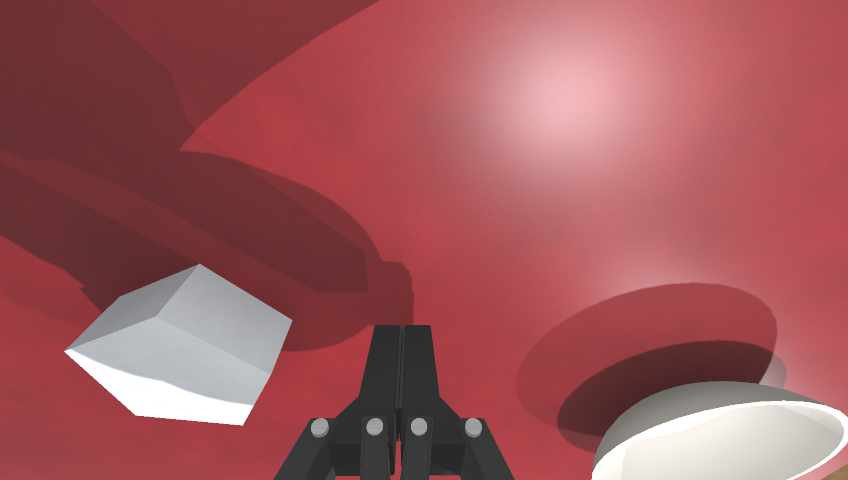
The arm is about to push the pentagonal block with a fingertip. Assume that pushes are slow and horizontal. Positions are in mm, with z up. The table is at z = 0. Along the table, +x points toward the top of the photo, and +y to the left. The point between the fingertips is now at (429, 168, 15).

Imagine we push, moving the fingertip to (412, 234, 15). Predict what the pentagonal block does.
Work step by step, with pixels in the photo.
The push goes from (403, 342) to (246, 370).
In the photo, it goes mostly left.
The center of mass is at (196, 351). Projected to the push's height, it's at (193, 356).
The push's line passes below the center of mass.
Pushing left, below the center of mass, turns it clockwise.
Answer: It slides, and turns clockwise by about 10° (seen from above).
